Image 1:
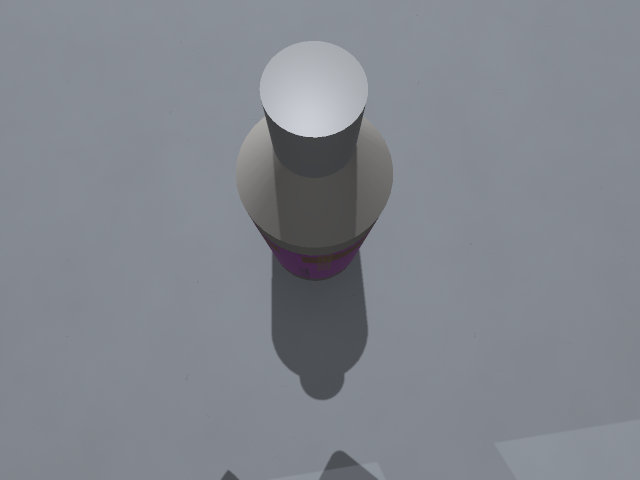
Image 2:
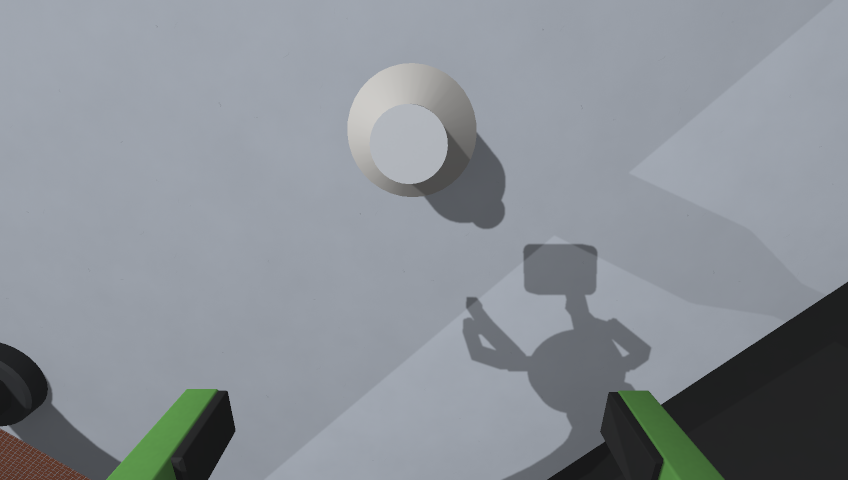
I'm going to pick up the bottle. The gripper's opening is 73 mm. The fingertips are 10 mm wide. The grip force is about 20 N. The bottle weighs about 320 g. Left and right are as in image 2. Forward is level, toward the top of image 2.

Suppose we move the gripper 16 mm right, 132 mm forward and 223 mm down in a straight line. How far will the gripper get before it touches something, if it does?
All the way
